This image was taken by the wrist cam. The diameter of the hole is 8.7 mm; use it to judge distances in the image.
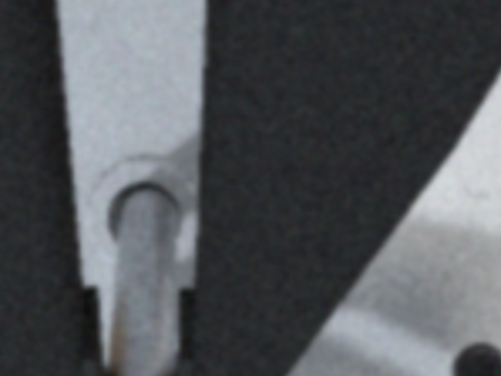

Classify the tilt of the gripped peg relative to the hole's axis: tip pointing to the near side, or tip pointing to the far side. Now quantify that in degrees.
0°
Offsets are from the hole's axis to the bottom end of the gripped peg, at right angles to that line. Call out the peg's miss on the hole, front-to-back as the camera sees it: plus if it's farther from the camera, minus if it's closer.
-1.0 mm
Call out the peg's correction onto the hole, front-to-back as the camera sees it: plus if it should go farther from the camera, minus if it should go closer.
+1.0 mm
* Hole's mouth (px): [144, 219]
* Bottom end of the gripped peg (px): [148, 219]
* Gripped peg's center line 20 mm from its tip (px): [145, 290]
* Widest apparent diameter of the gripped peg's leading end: 57 px
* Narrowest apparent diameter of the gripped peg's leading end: 56 px
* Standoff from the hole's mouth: 2.4 mm
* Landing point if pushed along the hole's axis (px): [149, 211]
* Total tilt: 0°
